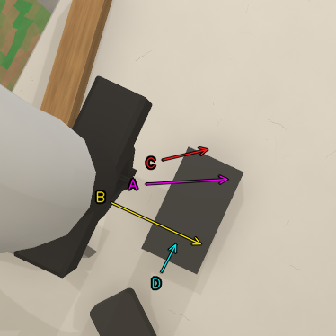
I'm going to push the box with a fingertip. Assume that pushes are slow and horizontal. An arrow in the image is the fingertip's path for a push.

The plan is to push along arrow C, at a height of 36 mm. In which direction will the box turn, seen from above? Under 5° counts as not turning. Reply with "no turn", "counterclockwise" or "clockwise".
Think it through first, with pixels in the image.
The push goes from [162, 159] to [206, 149].
In the image, it goes mostly right.
The center of mass is at [194, 207].
The push's line passes above the center of mass.
Pushing right, above the center of mass, turns it clockwise.
Answer: clockwise
